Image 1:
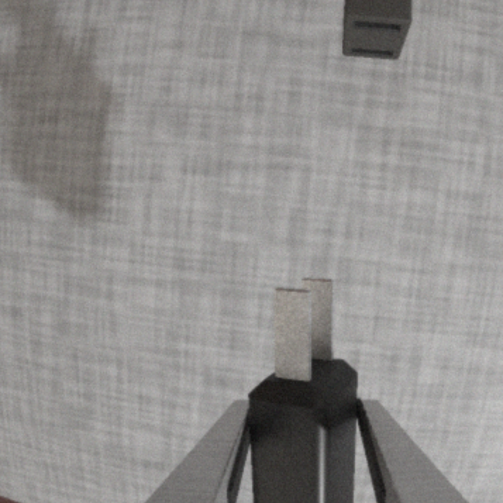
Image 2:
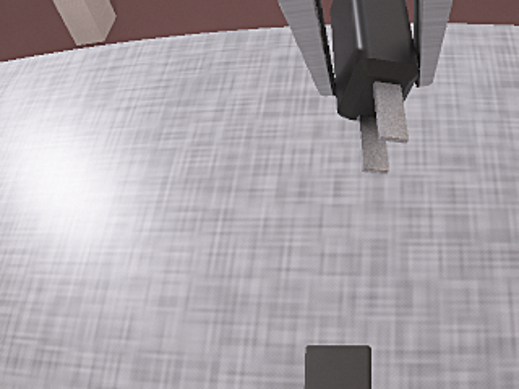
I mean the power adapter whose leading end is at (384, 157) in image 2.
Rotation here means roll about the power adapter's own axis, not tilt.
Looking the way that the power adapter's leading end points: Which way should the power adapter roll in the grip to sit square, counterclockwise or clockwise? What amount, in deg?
Clockwise, 21.1°
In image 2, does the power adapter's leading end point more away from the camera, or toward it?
Toward
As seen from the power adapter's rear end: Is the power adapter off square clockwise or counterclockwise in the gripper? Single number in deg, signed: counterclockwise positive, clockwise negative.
21.1
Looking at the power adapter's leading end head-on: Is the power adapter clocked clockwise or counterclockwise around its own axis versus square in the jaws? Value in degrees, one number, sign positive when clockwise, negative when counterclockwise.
21.1
